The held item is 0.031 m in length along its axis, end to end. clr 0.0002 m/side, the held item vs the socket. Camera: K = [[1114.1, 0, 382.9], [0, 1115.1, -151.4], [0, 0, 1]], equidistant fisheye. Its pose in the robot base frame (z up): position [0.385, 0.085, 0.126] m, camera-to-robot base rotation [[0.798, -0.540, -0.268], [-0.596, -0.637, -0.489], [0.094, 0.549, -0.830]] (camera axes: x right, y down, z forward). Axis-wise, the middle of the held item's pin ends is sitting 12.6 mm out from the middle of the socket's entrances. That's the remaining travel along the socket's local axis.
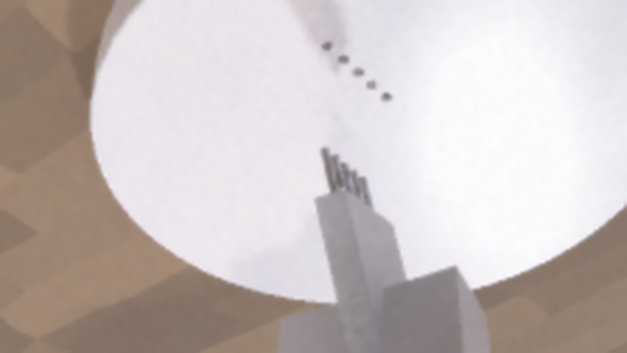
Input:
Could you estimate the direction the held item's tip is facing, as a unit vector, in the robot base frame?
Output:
[0.06, 0.31, -0.95]
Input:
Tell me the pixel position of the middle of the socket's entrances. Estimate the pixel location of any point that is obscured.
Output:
(357, 72)
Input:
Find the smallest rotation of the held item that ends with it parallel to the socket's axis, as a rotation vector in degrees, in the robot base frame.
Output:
[-18, 3, 0]
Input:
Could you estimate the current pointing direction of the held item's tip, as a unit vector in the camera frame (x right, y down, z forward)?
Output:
[-0.22, -0.75, 0.62]
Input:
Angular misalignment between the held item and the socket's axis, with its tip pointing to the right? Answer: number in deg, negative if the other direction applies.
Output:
-7
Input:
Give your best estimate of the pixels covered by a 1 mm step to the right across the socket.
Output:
6.8
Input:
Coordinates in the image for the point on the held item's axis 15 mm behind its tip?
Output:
(367, 261)
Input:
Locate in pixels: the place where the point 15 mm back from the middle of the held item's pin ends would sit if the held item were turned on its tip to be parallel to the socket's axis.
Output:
(351, 248)
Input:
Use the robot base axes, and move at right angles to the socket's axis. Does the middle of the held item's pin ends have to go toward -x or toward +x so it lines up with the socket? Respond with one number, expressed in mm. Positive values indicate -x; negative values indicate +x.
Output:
-6
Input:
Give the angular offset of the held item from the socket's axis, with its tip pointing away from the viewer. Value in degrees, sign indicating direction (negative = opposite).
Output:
-17
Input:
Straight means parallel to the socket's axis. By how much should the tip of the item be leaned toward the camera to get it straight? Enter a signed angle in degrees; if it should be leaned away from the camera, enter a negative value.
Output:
-17°
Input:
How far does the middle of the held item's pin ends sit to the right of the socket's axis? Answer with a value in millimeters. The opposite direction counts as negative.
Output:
-3
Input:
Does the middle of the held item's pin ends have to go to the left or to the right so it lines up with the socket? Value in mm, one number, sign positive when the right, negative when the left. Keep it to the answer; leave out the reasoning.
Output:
3
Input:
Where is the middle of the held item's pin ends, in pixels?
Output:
(344, 164)
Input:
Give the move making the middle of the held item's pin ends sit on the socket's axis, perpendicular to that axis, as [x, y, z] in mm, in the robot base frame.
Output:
[5.8, 2.7, 0.0]
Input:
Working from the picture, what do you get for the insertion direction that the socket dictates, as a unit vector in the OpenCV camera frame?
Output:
[-0.09, -0.55, 0.83]
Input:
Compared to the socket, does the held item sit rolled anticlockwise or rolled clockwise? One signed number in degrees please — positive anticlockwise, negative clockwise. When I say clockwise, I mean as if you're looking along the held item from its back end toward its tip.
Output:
-13
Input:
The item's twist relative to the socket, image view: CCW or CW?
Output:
CW
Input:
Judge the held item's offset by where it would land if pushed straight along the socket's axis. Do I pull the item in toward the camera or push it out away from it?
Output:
Pull it in toward the camera, 5 mm.
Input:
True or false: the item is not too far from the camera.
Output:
False
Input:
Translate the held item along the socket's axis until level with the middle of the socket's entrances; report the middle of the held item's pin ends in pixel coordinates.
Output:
(338, 100)
